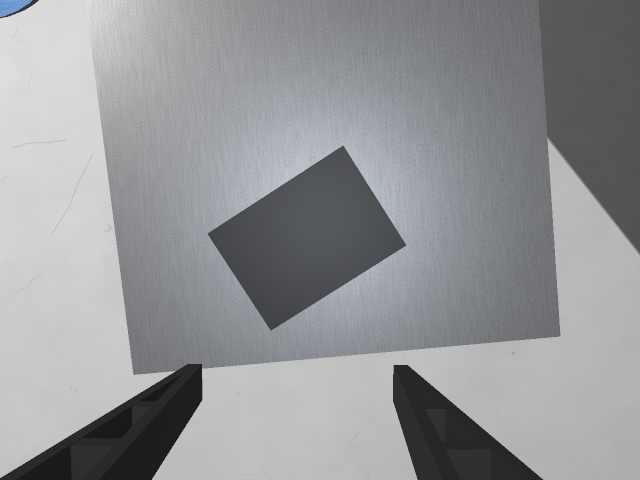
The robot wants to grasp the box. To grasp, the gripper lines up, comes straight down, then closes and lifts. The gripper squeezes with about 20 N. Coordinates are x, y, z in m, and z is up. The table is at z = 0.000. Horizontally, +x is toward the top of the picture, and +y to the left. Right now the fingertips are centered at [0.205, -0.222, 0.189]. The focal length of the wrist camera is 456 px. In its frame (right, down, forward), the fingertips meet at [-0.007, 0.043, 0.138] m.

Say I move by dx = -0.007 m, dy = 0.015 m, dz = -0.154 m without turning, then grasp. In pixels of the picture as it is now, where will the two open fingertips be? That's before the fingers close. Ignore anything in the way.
[246, 301] and [336, 301]

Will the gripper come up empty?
Yes.
